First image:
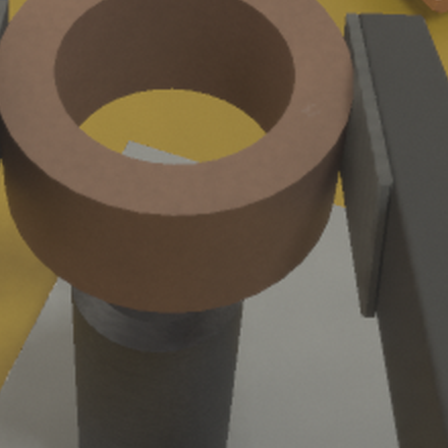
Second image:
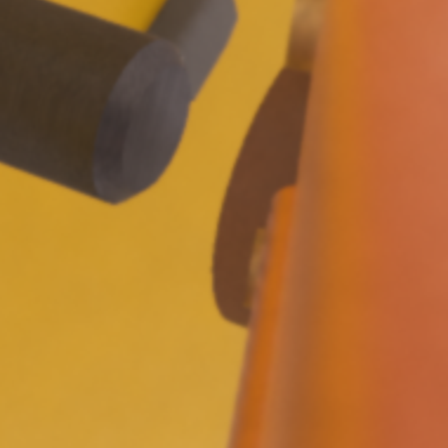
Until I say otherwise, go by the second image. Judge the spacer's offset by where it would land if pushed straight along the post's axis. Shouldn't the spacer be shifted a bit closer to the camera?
Yes
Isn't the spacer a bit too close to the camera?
No
